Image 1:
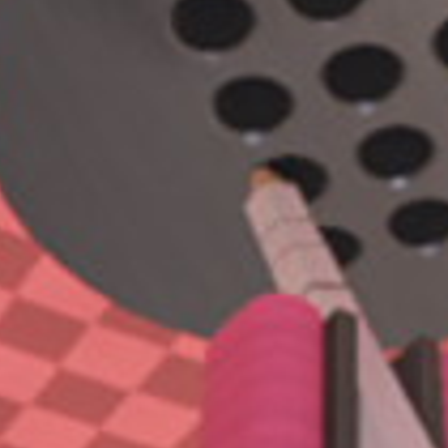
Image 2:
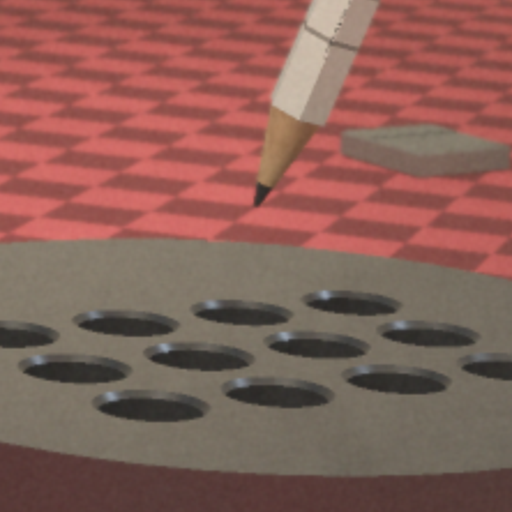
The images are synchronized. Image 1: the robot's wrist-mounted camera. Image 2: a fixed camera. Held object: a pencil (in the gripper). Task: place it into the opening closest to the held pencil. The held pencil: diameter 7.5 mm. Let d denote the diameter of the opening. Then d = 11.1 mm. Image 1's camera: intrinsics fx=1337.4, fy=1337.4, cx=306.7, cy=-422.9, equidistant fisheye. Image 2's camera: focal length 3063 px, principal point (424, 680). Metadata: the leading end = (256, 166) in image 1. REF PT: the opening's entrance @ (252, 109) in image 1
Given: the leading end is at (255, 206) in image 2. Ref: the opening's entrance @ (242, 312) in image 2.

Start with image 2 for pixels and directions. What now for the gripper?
Tilt the pencil's rear end 20° left and 5° away from the camera, pivoting on its leading end. Then push it straight in.
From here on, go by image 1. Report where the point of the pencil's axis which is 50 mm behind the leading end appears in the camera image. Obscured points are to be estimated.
(351, 370)
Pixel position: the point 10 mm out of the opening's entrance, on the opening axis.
(253, 157)
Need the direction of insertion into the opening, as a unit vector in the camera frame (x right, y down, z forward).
[-0.05, -0.30, 0.95]
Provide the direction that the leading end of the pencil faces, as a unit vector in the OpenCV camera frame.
[-0.22, 0.00, 0.98]
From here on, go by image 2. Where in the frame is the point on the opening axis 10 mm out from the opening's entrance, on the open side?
(246, 229)
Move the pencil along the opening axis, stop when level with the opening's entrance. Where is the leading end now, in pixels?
(249, 313)
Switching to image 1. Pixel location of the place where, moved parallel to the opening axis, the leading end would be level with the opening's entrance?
(255, 104)
